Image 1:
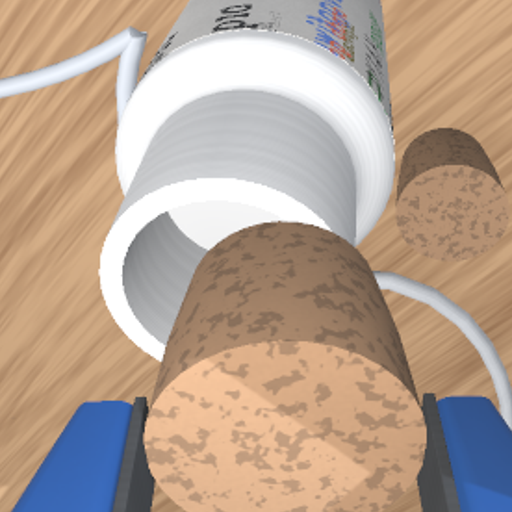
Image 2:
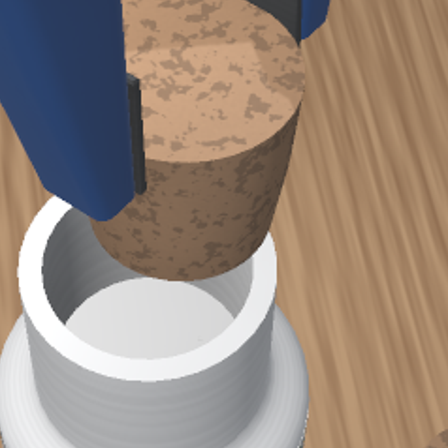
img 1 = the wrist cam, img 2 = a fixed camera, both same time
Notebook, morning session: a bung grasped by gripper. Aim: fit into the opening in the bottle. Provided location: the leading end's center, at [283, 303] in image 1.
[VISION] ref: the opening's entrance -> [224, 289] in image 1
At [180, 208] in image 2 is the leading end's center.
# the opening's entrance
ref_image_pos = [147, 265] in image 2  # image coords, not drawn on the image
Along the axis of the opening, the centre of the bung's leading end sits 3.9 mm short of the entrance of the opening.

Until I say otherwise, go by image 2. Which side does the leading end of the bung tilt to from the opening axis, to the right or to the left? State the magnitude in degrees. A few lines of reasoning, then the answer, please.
Leading end at [180, 208]
20 mm back along its center line: [182, 115]
If it were straight, that would be at [180, 126]
The difference has a component of 2.5 px to the right
At about 7.41 px/mm, that's 2.5 / 7.41 = 0.3 mm
Its rear end leans asin(0.3 / 20) = 1° that way, so its leading end points to the left
So: 1 deg left
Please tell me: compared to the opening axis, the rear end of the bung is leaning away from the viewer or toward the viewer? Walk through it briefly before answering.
If it were straight, the bung would be seen about 33° from end-on
It's seen about 39° from end-on
Its rear end leans 39 - 33 = 6° away from the viewer, so its leading end points toward the viewer
So: Away
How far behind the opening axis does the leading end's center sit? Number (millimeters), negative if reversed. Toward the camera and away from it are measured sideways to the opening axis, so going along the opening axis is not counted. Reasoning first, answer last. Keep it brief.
Image 2: leading end at [180, 208], opening at [147, 265]
Image 1: leading end at [283, 303], opening at [224, 289]
Let g be the gap along the axis, d the offset away from image 2's camera, and s the offset to the right in image 2
s ≈ 5.0 mm
In image 2 it looks 8.2 mm out along the axis: 0.52 g + 0.85 d - 0.02 s = 8.2
In image 1 it looks 0.1 mm out along the axis: 0.63 g - 0.63 d + 0.46 s = 0.1
Solving: g = 3.9 mm, d = 7.4 mm
So: 7.4
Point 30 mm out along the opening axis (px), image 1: [191, 446]
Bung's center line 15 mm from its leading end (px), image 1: [284, 373]
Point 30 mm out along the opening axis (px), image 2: [143, 145]
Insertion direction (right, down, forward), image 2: [0.02, 0.56, 0.83]
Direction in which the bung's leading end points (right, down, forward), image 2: [0.01, 0.64, 0.77]
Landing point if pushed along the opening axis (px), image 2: [180, 222]
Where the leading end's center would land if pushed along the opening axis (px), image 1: [285, 286]
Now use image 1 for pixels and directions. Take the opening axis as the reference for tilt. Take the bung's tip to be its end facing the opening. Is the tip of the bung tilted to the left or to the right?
The tip is tilted to the left.
